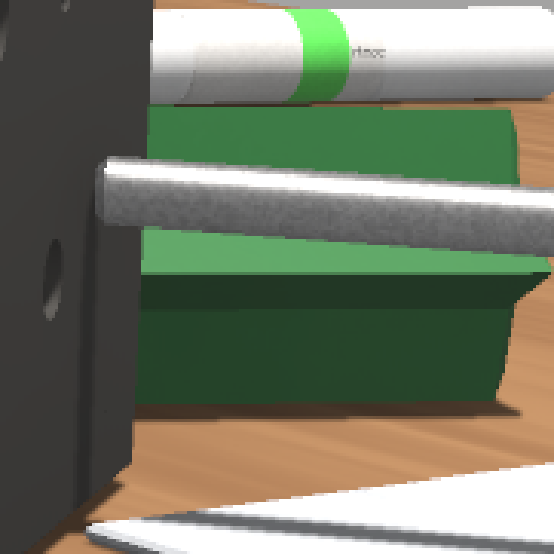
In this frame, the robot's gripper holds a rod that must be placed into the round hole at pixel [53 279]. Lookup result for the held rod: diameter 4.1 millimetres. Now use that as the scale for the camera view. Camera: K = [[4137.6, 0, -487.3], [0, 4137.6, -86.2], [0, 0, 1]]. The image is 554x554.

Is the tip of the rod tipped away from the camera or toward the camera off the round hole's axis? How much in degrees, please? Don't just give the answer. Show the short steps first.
If it were straight, the rod would be seen about 78° from end-on
It's seen about 85° from end-on
Its tail end leans 85 - 78 = 7° away from the camera, so its tip points toward the camera
So: toward, 7 degrees

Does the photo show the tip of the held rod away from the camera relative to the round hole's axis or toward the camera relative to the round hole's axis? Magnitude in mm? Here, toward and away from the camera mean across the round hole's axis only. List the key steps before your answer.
Tip at (96, 189), round hole at (53, 279)
Gap along the axis ≈ 0.3 mm
Pushed straight in, it lands at (91, 189)
Its miss has a component of 30.9 px away from the camera
Scale that way ≈ 3.74 px/mm
Offset = 30.9 / 3.74 = 8.3 mm
So: away, 8.3 mm

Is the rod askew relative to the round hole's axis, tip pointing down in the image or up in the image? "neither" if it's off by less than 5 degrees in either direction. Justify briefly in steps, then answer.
Tip at (96, 189)
20 mm back along its center line: (434, 214)
If it were straight, that would be at (431, 218)
The difference has a component of 5.5 px up in the image
At about 16.93 px/mm, that's 5.5 / 16.93 = 0.3 mm
Its tail end leans asin(0.3 / 20) = 1° that way, so its tip points down in the image
So: neither

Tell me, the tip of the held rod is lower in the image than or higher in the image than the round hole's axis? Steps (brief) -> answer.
Tip at (96, 189), round hole at (53, 279)
Gap along the axis ≈ 0.3 mm
Pushed straight in, it lands at (91, 189)
Its miss has a component of 93.2 px up in the image
Scale that way ≈ 16.81 px/mm
Offset = 93.2 / 16.81 = 5.5 mm
So: higher

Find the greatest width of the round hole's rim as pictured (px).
83 px

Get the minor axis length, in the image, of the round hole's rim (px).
19 px

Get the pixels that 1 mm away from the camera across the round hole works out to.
3.9

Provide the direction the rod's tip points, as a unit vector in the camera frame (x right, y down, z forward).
[-0.97, -0.06, 0.23]
